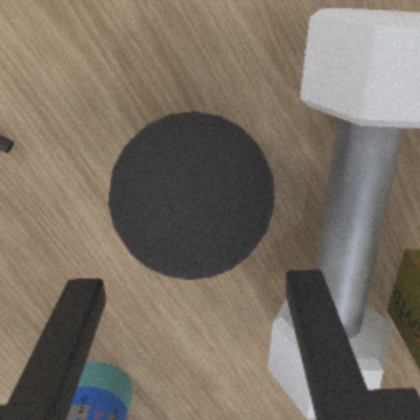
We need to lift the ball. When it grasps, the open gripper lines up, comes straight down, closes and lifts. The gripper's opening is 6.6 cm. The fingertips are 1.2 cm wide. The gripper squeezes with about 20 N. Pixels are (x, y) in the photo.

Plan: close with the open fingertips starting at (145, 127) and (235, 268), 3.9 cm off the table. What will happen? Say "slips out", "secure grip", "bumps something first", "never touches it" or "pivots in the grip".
secure grip
